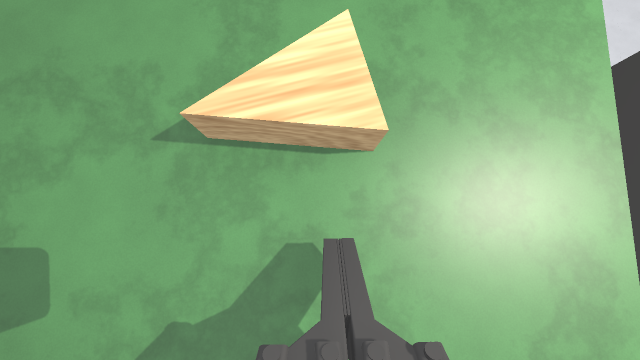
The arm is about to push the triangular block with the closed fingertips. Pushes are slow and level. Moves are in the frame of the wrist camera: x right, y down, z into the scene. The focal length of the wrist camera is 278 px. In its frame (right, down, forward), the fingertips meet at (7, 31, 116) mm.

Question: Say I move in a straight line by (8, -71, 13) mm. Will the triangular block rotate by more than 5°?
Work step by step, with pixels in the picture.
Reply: The push goes from (337, 254) to (353, 95).
In the picture, it goes mostly up.
The center of mass is at (307, 98).
The push's line passes right of the center of mass.
Pushing up, right of the center of mass, turns it counterclockwise.
Answer: Yes.

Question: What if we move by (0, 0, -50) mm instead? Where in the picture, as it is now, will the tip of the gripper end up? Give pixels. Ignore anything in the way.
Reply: (351, 310)

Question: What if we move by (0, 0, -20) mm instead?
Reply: (341, 270)
